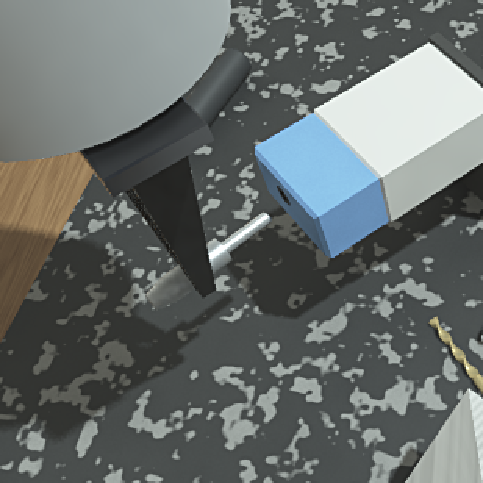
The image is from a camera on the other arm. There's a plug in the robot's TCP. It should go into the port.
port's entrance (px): [283, 195]
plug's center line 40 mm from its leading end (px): [164, 292]
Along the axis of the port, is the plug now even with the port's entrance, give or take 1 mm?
no
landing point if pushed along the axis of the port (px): [289, 202]
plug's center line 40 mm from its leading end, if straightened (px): [157, 284]
